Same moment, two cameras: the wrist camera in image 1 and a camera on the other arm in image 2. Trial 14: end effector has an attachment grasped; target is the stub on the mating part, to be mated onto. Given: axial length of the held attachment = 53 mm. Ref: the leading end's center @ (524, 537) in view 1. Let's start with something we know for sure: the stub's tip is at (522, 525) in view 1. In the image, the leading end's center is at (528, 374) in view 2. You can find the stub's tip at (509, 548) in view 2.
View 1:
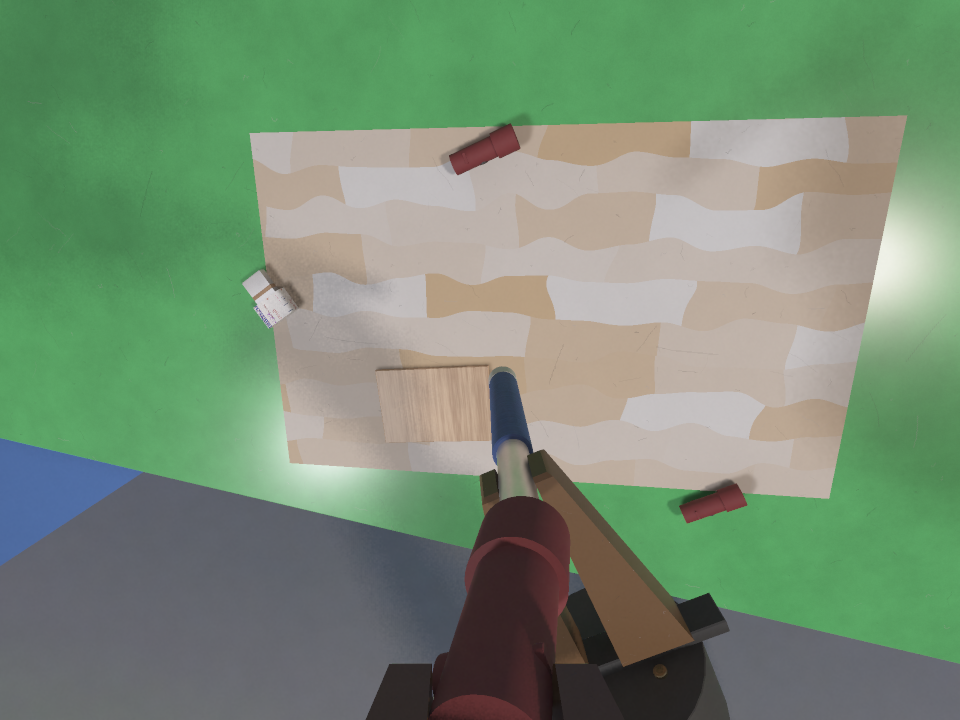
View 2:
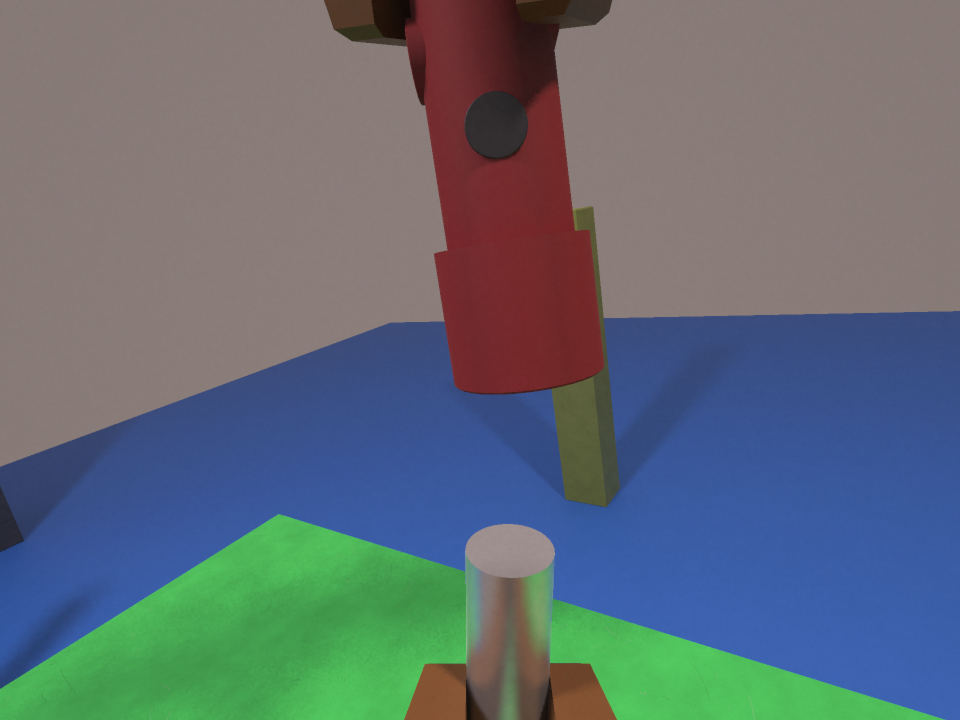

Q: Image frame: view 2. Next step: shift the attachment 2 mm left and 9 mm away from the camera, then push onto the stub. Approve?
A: No. That move goes the wrong way. Swing the attachment's back end 9° right and 5° towards the camera, pivoting on its leading end. Move the attachment 2 mm left and 9 mm towards the camera. Then push it straight on.

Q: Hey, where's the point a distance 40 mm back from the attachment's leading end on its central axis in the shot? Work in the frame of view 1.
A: (499, 672)

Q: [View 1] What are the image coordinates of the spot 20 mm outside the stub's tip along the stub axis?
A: (529, 571)

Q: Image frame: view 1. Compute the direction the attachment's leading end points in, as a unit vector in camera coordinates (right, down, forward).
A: [0.18, -0.20, 0.96]

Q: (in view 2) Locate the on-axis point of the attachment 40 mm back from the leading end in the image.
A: (486, 59)

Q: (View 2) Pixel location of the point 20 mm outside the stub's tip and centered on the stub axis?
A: (512, 403)

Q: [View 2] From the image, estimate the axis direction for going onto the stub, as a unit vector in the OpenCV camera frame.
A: [0.00, 0.96, 0.27]

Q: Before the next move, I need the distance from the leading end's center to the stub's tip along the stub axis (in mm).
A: 21 mm

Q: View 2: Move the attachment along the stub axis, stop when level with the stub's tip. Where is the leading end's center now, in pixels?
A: (524, 511)

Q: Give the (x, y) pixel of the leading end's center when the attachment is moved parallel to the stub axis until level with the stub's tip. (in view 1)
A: (518, 493)

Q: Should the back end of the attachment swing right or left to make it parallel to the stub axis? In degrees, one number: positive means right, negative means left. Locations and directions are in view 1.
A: 10
